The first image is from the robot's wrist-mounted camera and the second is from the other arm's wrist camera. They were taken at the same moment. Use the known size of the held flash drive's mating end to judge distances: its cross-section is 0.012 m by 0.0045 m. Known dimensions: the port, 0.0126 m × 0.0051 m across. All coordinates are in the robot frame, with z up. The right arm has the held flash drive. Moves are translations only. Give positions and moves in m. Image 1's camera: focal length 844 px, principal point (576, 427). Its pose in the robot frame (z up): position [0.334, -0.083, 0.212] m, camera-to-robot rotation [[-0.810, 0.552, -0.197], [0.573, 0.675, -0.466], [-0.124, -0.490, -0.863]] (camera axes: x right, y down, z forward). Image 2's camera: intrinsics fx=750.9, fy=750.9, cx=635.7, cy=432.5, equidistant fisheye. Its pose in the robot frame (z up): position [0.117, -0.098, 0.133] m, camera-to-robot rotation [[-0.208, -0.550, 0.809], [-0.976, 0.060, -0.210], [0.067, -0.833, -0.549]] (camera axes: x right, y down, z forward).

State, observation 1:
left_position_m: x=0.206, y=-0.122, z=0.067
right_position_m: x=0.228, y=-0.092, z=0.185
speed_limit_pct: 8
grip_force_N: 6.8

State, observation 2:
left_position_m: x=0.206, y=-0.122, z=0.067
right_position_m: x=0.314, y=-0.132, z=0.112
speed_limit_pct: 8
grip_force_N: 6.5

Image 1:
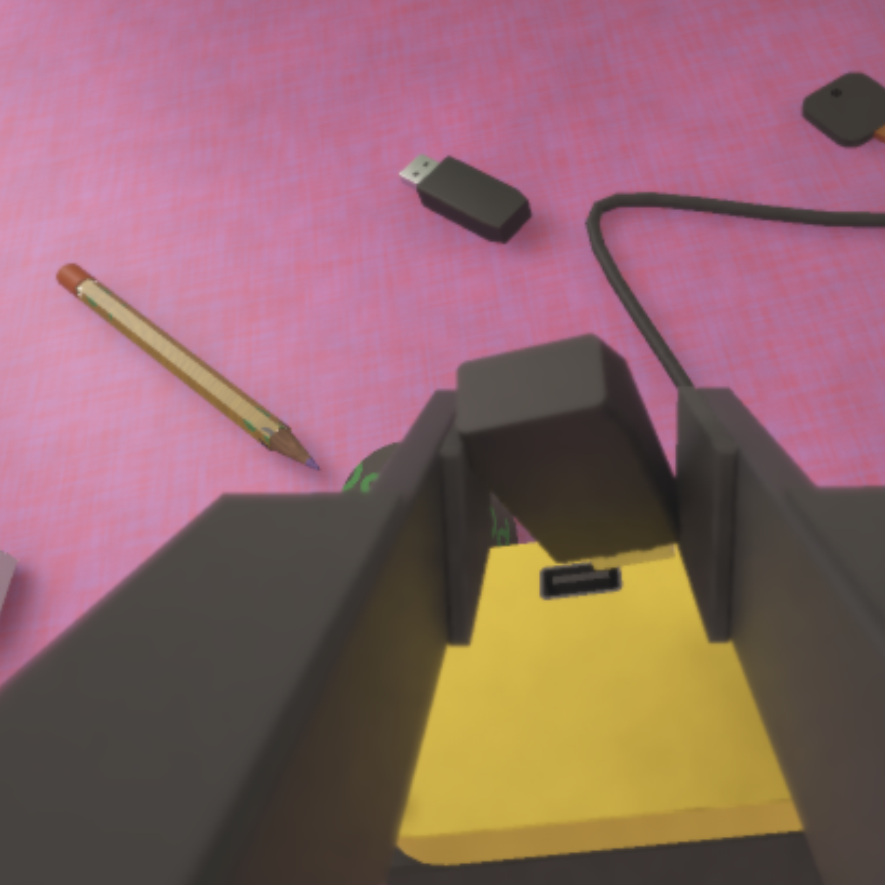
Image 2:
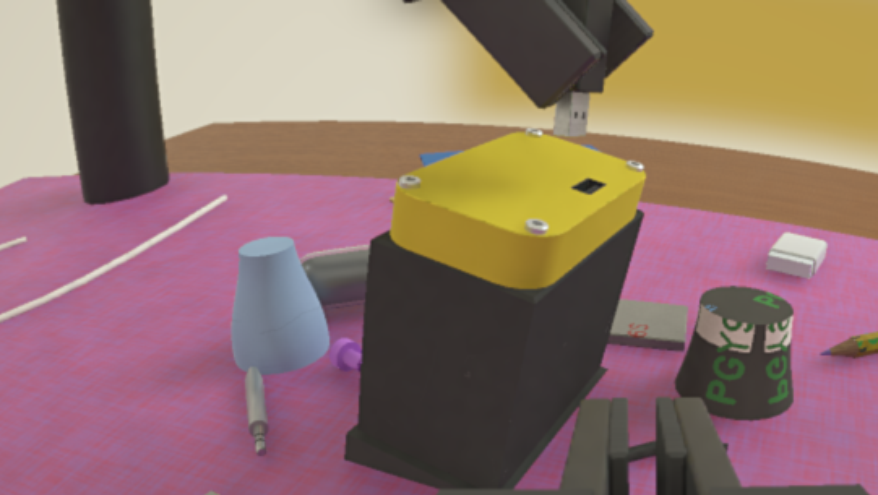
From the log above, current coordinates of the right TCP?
x=0.314, y=-0.132, z=0.112
